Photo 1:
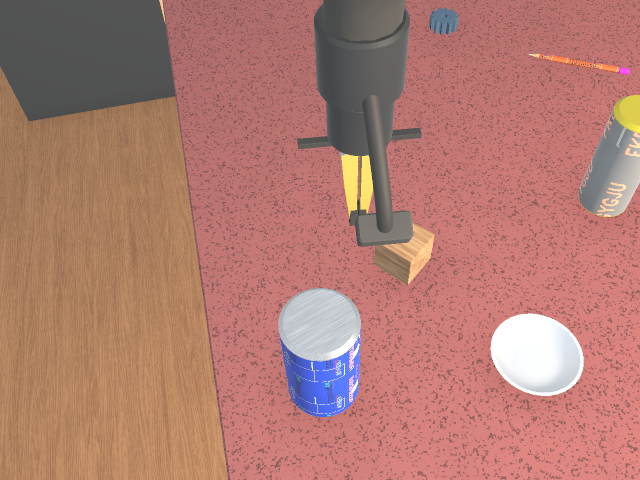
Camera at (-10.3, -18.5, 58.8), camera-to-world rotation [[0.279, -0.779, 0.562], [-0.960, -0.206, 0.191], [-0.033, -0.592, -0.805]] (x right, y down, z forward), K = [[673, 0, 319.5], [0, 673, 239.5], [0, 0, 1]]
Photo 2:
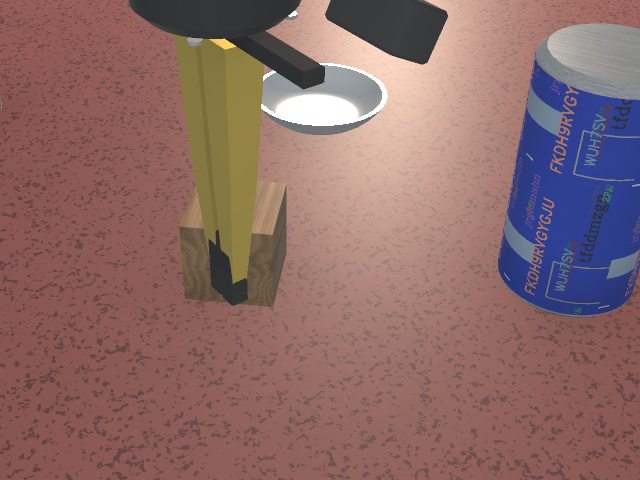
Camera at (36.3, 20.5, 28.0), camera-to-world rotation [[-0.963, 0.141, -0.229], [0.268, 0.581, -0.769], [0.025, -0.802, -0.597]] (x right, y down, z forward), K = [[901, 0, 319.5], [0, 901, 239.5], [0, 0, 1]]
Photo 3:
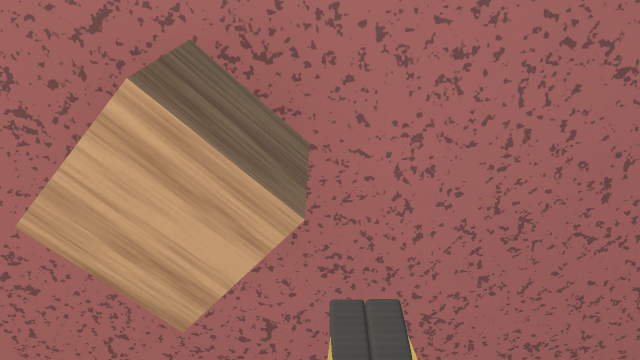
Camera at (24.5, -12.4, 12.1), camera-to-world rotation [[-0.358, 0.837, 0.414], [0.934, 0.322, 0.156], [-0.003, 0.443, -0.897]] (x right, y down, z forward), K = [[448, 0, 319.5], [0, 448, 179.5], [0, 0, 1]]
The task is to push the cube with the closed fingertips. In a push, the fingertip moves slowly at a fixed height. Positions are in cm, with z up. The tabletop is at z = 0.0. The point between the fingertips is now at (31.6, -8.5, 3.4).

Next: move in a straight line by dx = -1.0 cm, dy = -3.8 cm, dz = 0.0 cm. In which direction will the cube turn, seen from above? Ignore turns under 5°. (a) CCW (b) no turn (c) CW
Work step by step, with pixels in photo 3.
The push goes from (364, 310) to (231, 235).
In photo 3, it goes mostly left.
The center of mass is at (186, 178). Projected to the push's height, it's at (171, 203).
The push's line passes through the center of mass.
Pushing left, through the center of mass, slides it with almost no turn.
Answer: b
